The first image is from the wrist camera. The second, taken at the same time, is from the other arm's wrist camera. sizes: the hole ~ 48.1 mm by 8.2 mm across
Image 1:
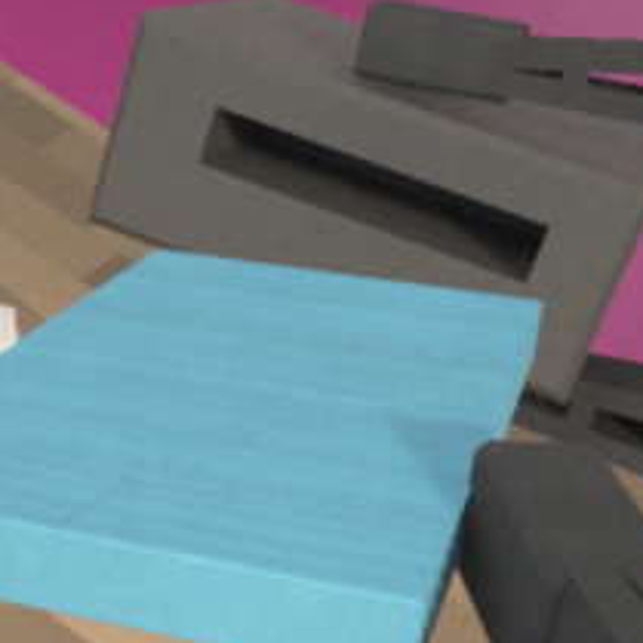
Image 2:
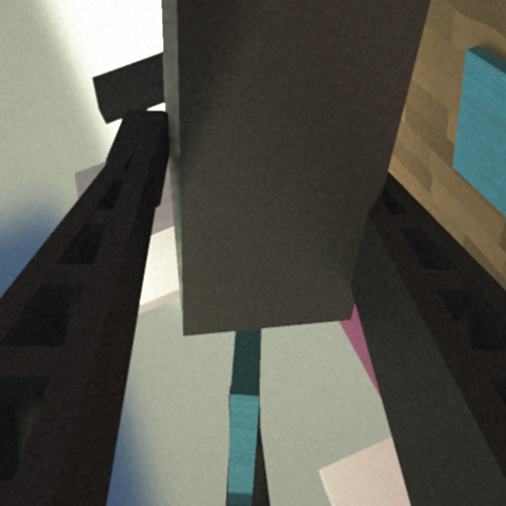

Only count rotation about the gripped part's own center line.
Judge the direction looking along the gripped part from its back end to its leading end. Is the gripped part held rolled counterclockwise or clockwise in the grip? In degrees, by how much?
0°
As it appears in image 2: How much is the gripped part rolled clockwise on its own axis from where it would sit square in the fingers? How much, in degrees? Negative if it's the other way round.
0
